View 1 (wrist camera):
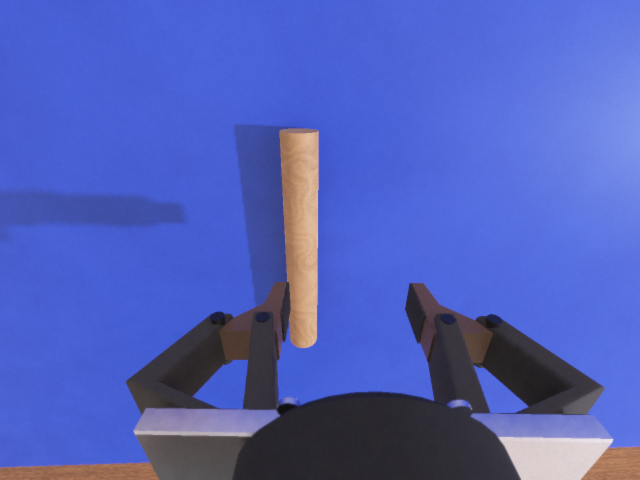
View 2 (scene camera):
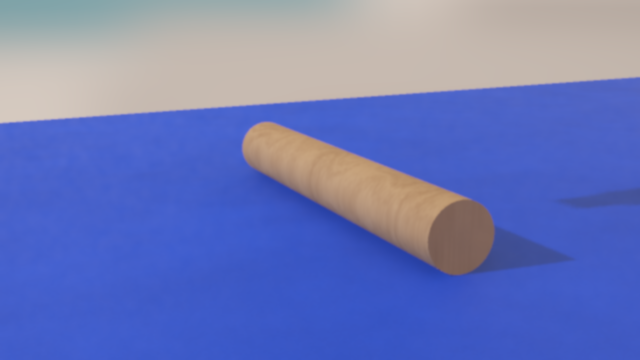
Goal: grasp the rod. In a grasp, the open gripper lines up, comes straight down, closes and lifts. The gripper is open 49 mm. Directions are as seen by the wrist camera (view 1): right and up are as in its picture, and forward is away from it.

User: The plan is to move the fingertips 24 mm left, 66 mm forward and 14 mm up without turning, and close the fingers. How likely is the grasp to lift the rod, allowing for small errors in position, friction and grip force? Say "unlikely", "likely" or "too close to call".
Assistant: too close to call

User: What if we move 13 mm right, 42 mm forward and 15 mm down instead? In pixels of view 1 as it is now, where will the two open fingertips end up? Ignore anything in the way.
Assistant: (320, 307) and (407, 308)

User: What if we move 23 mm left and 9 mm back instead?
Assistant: (229, 299) and (355, 300)

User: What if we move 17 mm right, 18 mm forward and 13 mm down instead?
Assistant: (328, 315) and (429, 316)

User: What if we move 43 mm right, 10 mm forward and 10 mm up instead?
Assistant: (386, 268) and (495, 269)

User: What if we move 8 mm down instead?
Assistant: (290, 314) and (407, 315)

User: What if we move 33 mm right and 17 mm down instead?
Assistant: (369, 336) and (486, 337)

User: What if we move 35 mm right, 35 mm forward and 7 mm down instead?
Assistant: (362, 296) and (452, 297)

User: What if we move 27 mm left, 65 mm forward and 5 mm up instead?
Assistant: (259, 268) and (335, 269)
